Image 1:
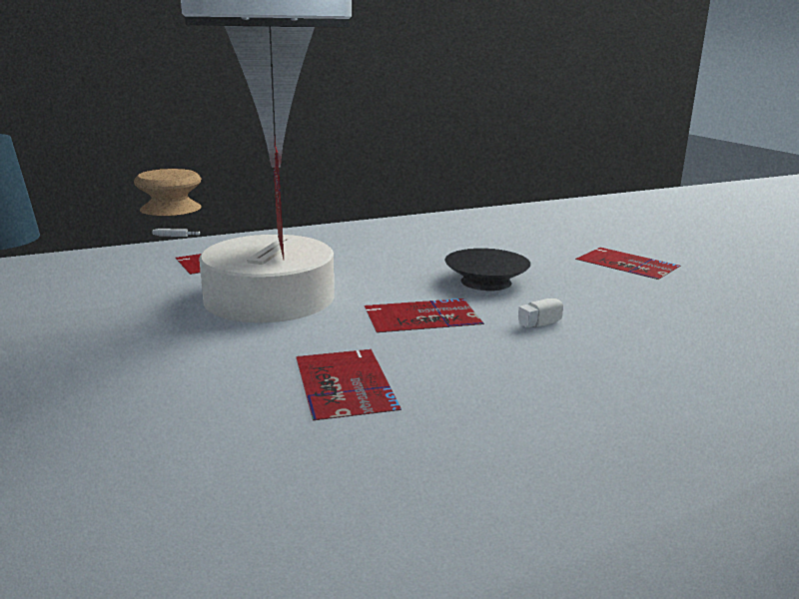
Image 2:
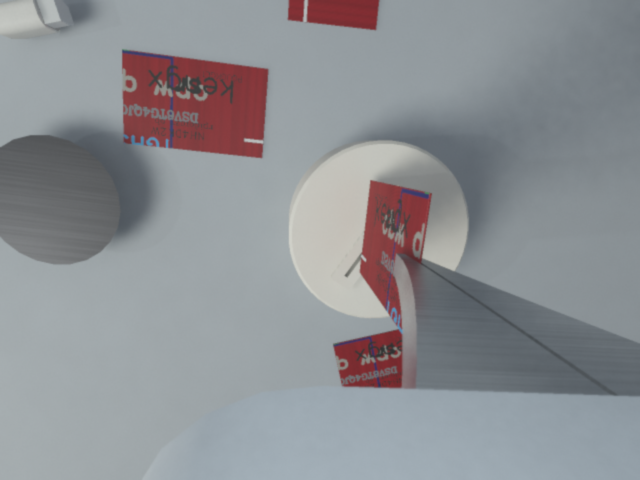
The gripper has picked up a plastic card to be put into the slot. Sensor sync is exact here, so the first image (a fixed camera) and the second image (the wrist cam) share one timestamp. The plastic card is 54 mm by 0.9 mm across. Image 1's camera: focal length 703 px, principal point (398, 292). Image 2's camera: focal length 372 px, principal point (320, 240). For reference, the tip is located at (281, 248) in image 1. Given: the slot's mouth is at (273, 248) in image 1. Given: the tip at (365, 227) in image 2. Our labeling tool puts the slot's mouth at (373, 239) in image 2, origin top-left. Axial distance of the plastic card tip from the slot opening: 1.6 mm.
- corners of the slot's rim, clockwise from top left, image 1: (256, 258), (285, 238), (288, 239), (259, 258)
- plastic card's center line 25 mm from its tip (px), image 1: (279, 219)
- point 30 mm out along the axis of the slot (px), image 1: (271, 213)
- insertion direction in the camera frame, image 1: [-0.01, 0.93, 0.36]
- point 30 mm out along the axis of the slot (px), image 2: (386, 254)
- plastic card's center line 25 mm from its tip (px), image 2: (376, 235)
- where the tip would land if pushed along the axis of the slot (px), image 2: (364, 226)
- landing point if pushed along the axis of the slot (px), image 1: (281, 250)

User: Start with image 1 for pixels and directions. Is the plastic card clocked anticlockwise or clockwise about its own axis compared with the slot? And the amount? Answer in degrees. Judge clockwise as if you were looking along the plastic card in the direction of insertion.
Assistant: 29° anticlockwise

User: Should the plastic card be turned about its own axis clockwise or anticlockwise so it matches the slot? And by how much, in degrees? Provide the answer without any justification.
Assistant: 29° clockwise

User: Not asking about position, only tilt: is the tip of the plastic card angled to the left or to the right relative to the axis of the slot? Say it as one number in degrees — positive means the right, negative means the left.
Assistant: +1

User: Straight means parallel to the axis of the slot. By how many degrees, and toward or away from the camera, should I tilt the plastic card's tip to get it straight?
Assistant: 3 degrees, toward the camera.

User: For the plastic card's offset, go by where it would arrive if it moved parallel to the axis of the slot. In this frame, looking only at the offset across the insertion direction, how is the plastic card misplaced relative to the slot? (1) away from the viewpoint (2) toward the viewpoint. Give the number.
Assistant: 2

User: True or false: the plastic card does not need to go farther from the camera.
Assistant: False

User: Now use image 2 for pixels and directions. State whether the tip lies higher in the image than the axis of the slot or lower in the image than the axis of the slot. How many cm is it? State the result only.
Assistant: 0.8 cm higher

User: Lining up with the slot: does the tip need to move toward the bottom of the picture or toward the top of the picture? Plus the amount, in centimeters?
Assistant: 0.8 cm down
